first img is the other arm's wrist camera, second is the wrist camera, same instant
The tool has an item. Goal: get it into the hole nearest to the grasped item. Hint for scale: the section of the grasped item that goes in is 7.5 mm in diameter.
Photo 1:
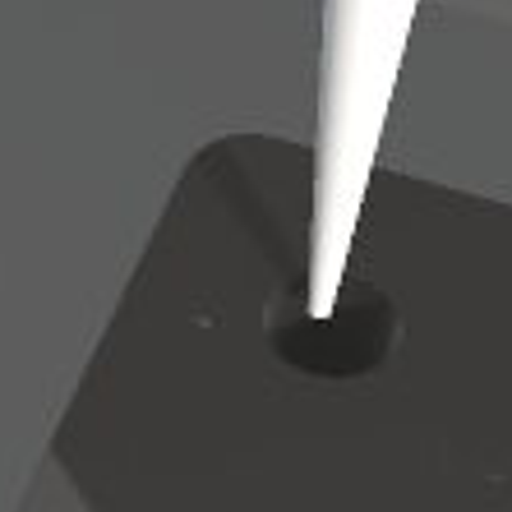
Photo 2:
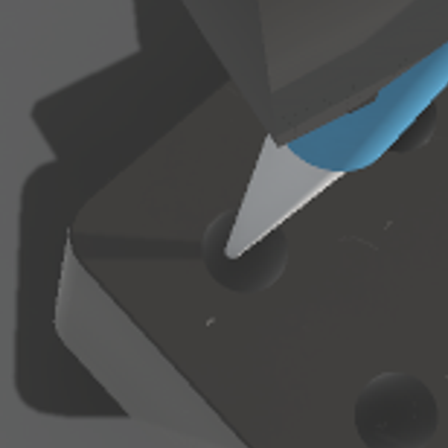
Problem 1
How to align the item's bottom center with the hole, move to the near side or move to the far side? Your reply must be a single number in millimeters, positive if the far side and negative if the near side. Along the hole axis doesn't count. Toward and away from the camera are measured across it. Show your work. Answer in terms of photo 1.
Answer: Photo 1: bottom at (319, 309), hole at (331, 324)
Photo 2: bottom at (232, 251), hole at (245, 249)
Let g be the gap along the axis, d the offset away from photo 1's camera, and s the offset to the right in photo 1
s ≈ -0.9 mm
In photo 1 it looks 0.8 mm out along the axis: 0.66 g + 0.75 d = 0.8
In photo 2 it looks -0.9 mm across the axis (right is positive): -1.0 d - 0.01 s = -0.9
Solving: g = 0.2 mm, d = 0.9 mm
So: -0.9
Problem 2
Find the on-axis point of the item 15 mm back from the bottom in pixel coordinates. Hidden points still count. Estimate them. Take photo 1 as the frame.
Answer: (345, 147)
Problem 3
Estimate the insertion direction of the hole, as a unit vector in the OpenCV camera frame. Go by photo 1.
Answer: [0.01, 0.56, 0.83]
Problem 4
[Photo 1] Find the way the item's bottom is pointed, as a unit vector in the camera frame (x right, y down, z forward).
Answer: [0.01, 0.56, 0.83]
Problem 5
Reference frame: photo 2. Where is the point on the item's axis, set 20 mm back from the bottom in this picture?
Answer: (269, 201)
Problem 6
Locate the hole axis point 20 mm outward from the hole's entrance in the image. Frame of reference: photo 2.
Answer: (283, 199)
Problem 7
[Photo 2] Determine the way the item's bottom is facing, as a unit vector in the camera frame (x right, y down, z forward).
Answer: [-0.10, 0.19, 0.98]
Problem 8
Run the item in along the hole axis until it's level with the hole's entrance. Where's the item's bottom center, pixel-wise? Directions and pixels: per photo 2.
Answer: (232, 251)
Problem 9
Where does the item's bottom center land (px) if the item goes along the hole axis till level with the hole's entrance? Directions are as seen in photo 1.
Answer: (319, 311)
